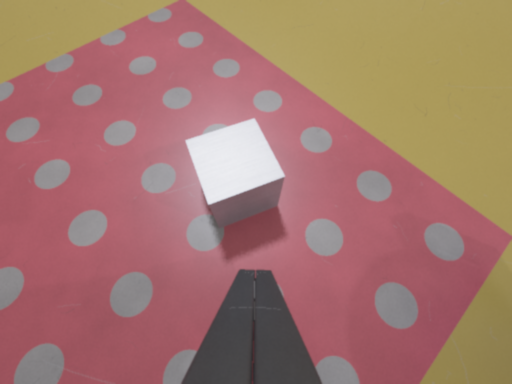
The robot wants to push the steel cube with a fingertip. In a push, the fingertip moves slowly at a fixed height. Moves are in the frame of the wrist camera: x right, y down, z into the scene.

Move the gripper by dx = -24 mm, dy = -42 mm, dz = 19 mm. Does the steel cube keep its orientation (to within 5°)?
No.

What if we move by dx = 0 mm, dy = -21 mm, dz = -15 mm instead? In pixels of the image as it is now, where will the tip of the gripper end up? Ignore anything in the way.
[254, 244]

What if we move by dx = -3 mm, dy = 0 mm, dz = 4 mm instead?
[248, 279]

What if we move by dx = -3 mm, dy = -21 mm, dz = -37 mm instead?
[244, 260]
